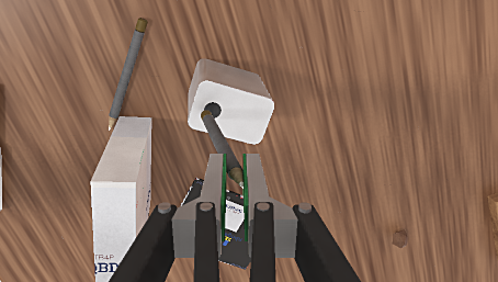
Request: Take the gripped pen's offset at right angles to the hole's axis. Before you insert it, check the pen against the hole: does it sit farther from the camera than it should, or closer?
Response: Farther
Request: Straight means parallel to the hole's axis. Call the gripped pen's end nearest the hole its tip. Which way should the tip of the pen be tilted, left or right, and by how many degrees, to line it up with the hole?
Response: Right, 8.2 degrees
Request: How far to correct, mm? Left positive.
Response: -4.8 mm
